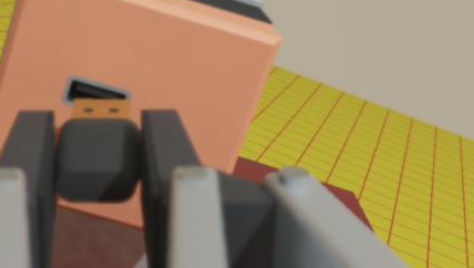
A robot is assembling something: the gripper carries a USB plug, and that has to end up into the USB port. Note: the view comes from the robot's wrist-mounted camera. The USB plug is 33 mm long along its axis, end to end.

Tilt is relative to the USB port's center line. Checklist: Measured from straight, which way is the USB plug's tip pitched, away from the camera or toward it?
The tip is pitched 7° toward the camera.

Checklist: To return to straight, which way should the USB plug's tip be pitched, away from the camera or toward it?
The tip should be pitched 7° away from the camera.

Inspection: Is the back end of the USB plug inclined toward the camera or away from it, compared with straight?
The back end is inclined 7° away from the camera.

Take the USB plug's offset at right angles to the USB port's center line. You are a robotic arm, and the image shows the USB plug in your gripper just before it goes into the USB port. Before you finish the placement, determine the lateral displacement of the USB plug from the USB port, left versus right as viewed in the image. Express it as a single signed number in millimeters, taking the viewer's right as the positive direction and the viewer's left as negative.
+1 mm

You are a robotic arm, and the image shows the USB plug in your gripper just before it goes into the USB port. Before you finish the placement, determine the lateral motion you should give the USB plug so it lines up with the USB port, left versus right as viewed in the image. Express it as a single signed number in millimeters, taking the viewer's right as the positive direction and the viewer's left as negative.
-1 mm

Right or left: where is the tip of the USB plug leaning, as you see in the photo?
right

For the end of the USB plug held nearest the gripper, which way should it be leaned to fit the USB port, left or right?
right

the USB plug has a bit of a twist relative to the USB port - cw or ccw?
ccw

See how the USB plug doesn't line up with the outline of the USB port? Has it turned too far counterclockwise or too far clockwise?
counterclockwise

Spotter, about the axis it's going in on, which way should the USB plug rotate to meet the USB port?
Clockwise
